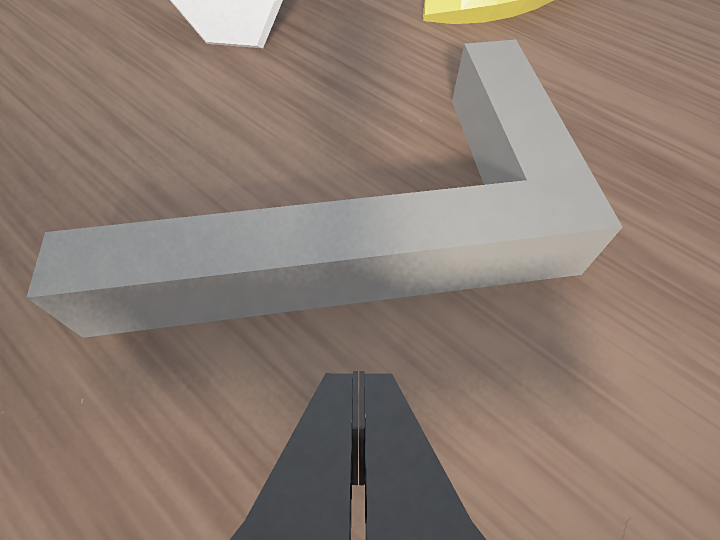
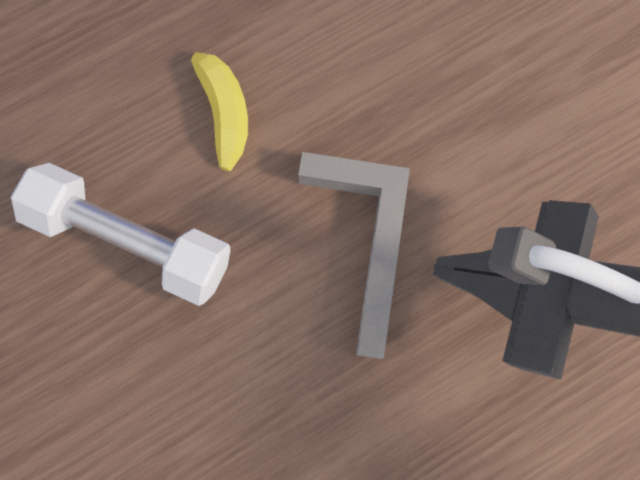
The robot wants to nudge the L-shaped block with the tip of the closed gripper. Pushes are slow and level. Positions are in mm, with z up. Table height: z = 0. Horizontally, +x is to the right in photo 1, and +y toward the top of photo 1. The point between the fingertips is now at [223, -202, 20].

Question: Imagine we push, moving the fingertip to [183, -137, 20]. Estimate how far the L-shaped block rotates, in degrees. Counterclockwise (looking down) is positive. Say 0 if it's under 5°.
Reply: -23
